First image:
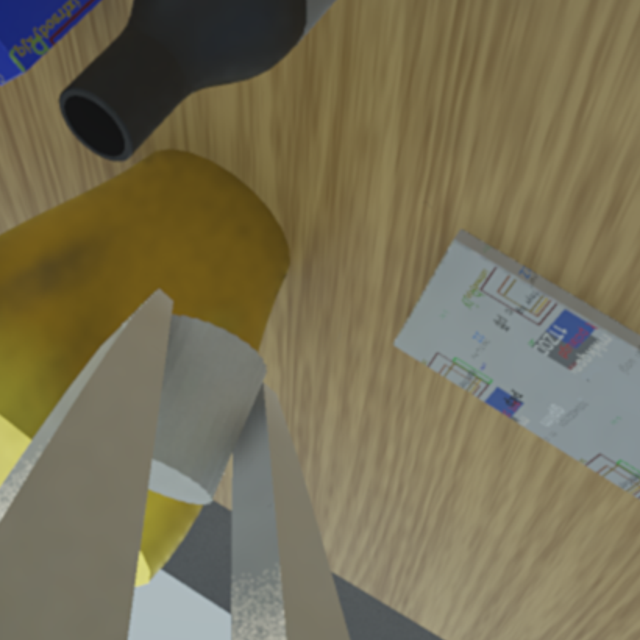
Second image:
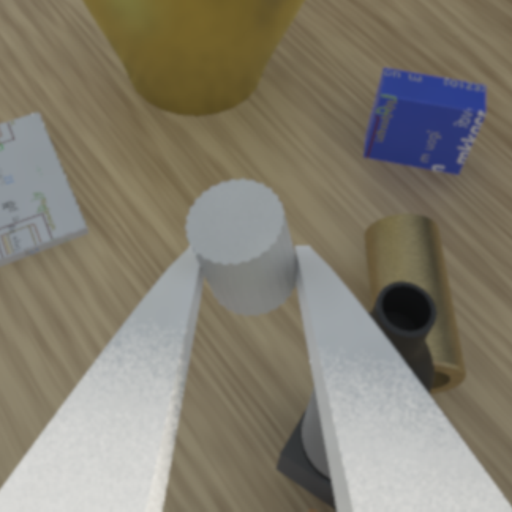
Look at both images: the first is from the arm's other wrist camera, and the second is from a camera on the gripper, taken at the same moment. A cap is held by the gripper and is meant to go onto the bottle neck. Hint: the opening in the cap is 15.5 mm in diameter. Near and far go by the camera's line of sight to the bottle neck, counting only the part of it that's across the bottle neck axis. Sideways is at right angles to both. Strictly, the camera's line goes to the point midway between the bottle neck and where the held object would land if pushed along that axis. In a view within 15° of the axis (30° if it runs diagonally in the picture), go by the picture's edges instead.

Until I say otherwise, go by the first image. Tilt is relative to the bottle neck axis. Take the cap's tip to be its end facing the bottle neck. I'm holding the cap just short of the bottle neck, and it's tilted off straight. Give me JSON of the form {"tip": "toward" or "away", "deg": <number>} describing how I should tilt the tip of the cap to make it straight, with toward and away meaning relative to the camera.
{"tip": "away", "deg": 2}
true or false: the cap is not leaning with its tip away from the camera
true
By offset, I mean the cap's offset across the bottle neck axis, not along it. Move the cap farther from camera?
No
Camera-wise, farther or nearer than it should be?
Farther
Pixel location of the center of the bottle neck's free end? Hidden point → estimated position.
(94, 126)
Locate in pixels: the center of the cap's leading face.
(209, 348)
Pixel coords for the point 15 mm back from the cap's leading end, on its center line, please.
(171, 431)
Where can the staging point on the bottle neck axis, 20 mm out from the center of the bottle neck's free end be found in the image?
(11, 212)
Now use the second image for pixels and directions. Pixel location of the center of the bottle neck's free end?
(406, 307)
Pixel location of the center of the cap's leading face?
(253, 274)
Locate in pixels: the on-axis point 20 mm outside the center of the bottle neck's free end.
(426, 265)
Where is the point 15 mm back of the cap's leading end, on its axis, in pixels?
(241, 239)
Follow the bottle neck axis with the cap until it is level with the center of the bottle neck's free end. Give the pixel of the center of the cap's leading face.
(251, 301)
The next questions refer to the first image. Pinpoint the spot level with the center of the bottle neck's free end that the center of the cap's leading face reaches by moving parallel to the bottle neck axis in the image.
(253, 291)
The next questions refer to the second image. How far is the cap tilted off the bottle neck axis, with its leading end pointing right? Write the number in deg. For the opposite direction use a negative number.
12
